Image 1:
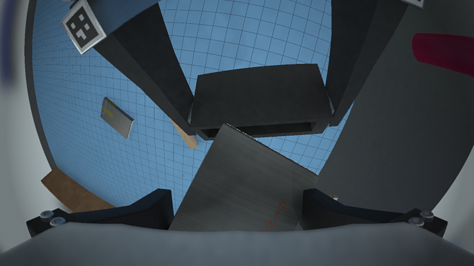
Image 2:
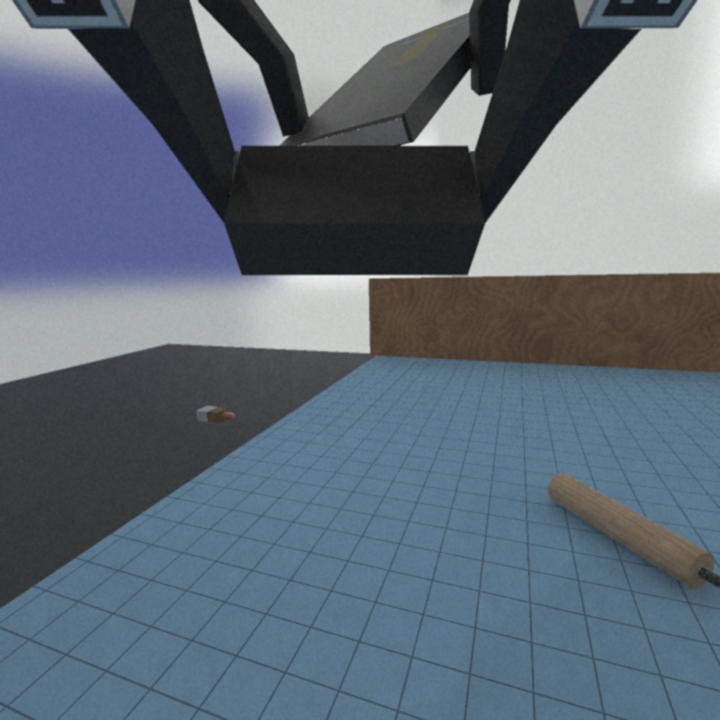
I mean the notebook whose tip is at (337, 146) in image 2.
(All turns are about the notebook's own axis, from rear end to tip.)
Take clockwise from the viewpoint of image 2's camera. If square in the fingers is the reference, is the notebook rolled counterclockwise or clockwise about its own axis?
Counterclockwise
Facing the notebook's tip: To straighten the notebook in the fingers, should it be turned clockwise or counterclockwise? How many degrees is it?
Clockwise, 14°
